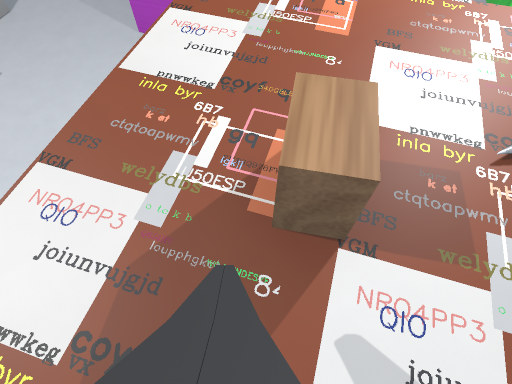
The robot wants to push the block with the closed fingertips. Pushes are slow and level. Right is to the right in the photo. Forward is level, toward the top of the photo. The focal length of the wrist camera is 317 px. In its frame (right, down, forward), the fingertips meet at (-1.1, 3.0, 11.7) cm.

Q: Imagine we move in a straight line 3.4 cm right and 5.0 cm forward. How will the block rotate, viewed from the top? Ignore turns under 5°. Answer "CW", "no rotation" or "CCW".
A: no rotation

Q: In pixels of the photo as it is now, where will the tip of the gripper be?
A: (306, 166)

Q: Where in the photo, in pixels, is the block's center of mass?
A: (321, 159)

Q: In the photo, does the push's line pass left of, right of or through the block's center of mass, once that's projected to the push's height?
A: Through it
